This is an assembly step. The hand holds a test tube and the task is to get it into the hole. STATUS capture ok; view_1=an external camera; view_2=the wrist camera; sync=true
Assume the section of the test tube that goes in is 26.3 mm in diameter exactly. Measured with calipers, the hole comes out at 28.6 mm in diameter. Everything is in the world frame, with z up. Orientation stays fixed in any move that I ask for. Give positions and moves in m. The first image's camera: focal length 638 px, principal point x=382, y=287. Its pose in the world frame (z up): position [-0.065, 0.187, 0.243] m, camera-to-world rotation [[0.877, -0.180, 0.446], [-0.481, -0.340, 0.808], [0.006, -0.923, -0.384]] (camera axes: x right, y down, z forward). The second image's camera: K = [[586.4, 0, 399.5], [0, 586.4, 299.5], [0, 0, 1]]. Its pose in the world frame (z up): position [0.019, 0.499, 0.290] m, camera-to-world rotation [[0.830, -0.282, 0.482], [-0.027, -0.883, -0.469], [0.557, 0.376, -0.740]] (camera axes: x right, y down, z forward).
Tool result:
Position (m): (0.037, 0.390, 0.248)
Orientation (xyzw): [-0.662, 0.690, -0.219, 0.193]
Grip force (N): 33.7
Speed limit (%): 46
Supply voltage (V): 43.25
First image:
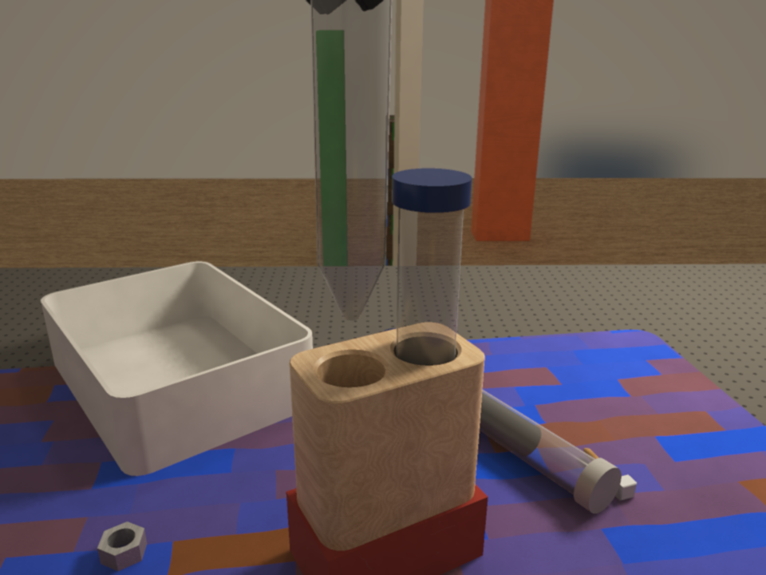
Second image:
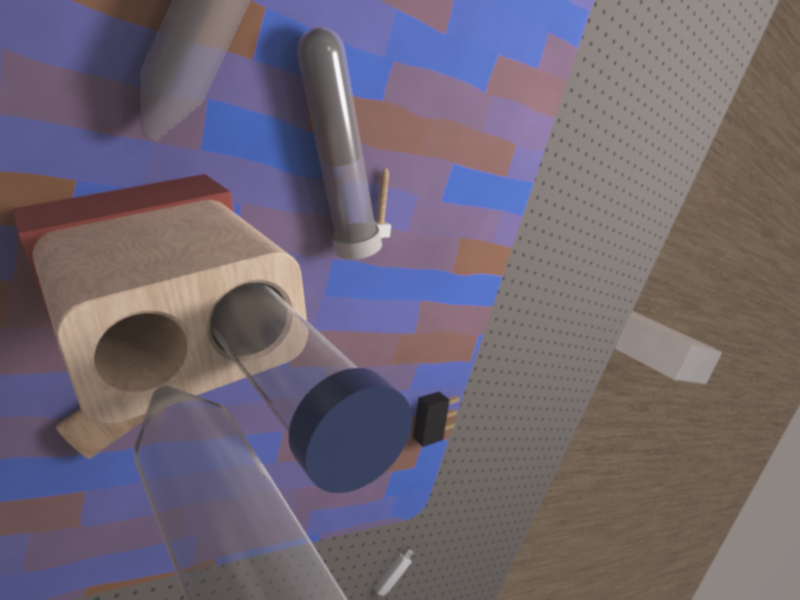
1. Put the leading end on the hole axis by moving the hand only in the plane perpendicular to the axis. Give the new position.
(0.037, 0.391, 0.248)
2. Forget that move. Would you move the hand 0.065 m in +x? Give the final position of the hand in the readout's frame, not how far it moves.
(0.102, 0.390, 0.248)
